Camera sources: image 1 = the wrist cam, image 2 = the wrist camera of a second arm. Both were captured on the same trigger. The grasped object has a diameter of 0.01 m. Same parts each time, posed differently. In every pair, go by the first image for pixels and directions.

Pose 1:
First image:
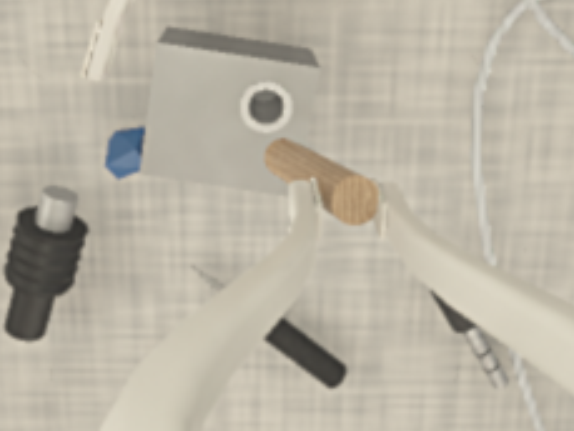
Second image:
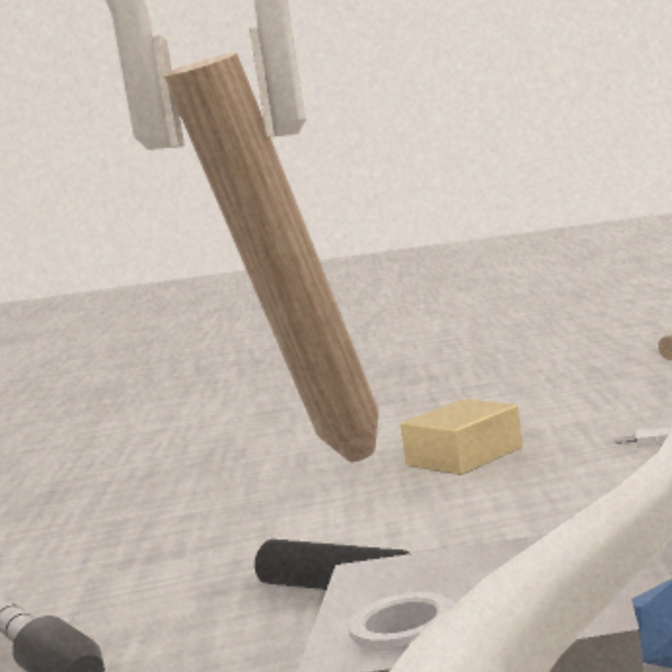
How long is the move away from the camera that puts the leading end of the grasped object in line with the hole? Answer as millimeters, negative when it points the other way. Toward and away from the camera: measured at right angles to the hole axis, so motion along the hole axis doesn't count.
-7.0
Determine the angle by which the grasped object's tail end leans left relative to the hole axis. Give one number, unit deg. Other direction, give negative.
-13
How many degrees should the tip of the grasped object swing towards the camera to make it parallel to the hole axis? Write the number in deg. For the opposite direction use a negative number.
8
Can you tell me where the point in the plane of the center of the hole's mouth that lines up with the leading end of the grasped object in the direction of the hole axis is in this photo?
[273, 128]
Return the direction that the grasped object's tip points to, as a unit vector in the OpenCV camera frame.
[-0.19, -0.10, 0.98]

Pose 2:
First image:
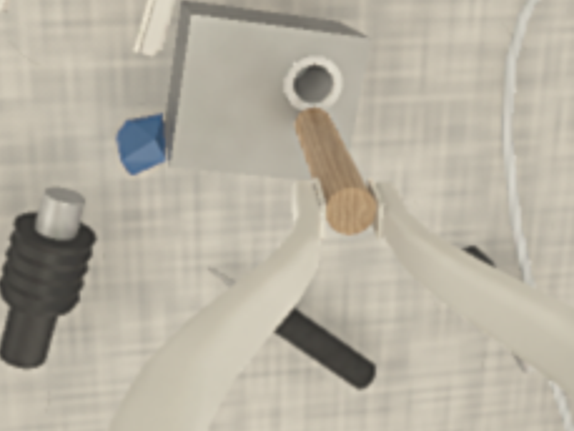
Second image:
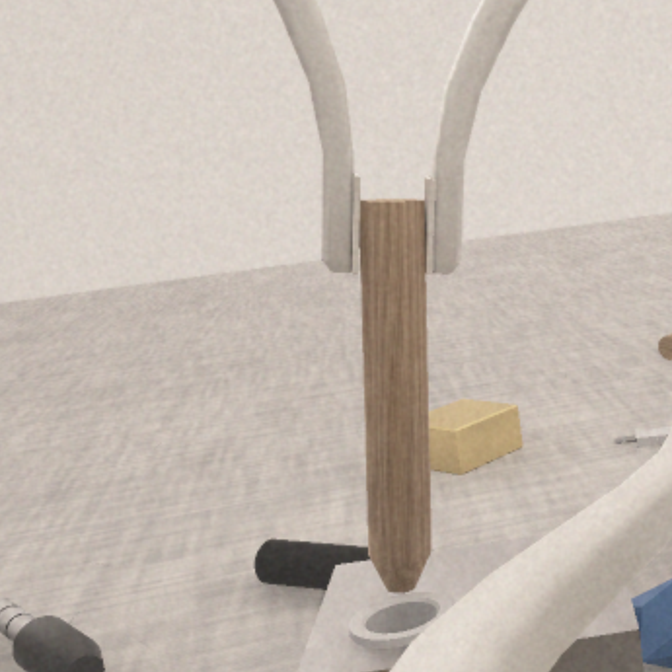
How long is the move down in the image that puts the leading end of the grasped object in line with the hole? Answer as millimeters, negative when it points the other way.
-9.4
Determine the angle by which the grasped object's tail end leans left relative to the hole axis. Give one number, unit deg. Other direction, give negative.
7
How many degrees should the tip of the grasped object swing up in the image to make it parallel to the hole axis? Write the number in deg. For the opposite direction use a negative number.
-1
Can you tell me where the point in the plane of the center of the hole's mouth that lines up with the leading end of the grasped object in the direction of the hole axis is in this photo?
[310, 118]
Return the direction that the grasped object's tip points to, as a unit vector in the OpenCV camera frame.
[-0.03, -0.29, 0.96]

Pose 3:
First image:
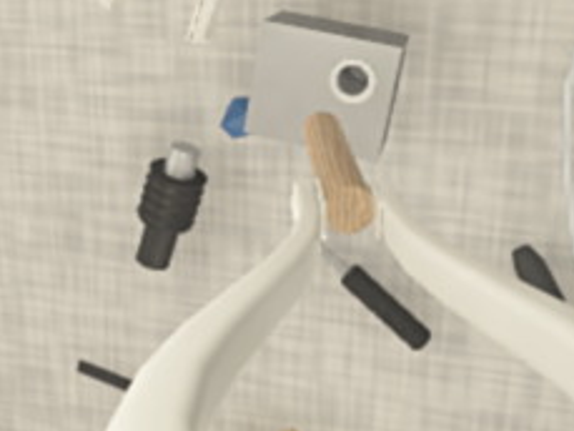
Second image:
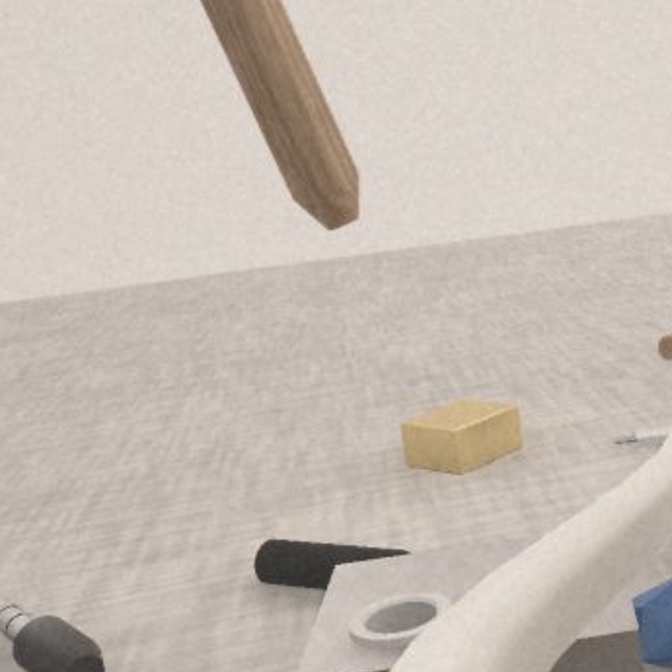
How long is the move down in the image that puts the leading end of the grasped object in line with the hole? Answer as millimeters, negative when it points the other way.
0.1
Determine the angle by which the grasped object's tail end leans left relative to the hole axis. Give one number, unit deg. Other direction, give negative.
-16
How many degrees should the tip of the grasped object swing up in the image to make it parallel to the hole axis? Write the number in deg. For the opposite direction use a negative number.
-1
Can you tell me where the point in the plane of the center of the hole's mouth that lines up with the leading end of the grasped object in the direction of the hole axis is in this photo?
[352, 80]
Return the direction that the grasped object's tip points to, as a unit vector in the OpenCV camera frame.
[0.02, -0.26, 0.97]

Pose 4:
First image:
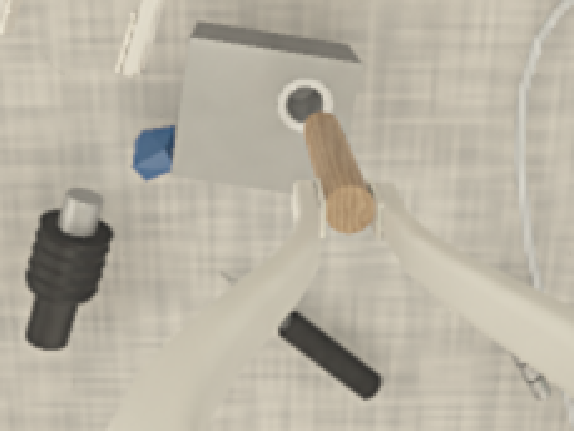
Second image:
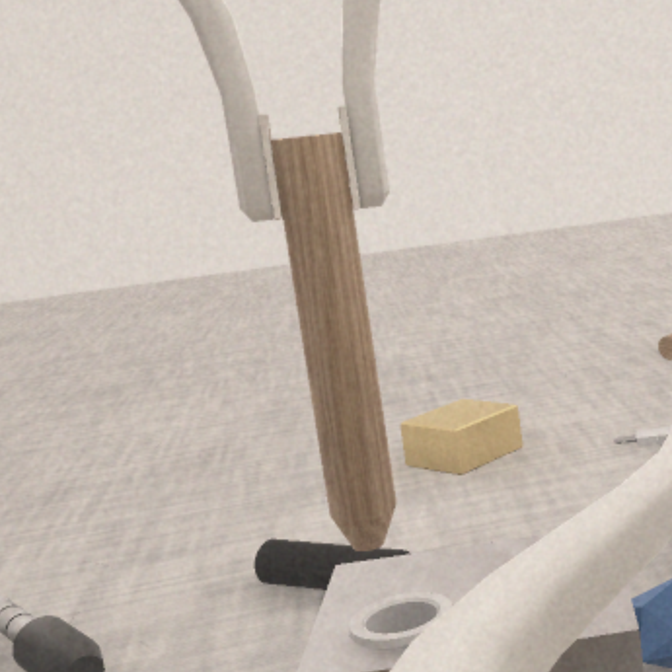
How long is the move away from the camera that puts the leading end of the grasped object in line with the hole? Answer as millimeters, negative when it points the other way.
-3.2
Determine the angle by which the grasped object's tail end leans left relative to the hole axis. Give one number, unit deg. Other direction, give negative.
0
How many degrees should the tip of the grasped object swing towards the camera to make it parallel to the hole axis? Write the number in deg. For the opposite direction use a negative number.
0
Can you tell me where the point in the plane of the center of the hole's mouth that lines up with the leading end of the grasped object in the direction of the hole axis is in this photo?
[316, 113]
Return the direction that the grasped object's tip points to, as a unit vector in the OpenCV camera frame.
[0.02, -0.26, 0.97]
